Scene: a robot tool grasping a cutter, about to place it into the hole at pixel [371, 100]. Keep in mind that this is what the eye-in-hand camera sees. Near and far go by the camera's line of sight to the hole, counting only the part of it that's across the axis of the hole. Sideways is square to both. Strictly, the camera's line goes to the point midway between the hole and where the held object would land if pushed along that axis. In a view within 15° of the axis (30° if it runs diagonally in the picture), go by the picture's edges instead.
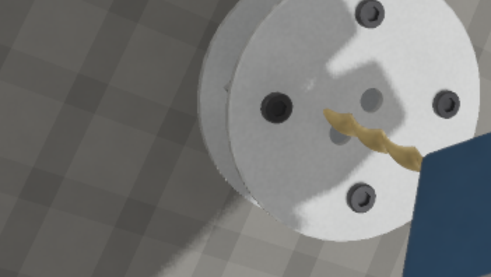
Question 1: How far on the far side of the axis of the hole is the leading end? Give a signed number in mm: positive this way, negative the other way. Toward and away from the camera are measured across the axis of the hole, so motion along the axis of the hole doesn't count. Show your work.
Leading end at (330, 114), hole at (371, 100)
Gap along the axis ≈ 3.5 mm
Pushed straight in, it lands at (322, 111)
Its miss has a component of 41.5 px towards the camera
Scale that way ≈ 5.21 px/mm
Offset = 41.5 / 5.21 = 8.0 mm
Final answer: -8.0
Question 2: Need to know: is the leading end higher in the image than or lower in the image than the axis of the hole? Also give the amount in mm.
Lower, 4.8 mm
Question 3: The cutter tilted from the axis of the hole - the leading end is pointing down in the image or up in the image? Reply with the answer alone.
Up
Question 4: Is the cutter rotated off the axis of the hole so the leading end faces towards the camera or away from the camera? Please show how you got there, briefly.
If it were straight, the cutter would be seen about 26° from end-on
It's seen about 37° from end-on
Its rear end leans 37 - 26 = 11° away from the camera, so its leading end points towards the camera
Final answer: Towards
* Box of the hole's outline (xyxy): [360, 88, 383, 112]
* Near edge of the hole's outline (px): (361, 96)
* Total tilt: 11 degrees
